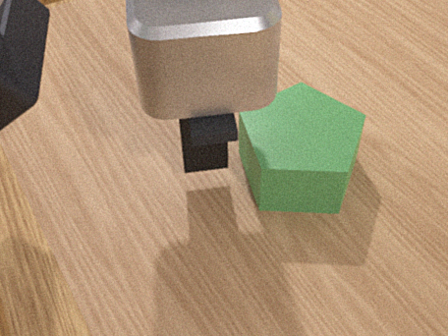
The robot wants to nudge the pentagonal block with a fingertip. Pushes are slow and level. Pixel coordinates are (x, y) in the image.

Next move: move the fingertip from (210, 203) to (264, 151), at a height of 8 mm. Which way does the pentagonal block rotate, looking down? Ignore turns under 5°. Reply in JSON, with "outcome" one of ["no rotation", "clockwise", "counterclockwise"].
{"outcome": "clockwise"}
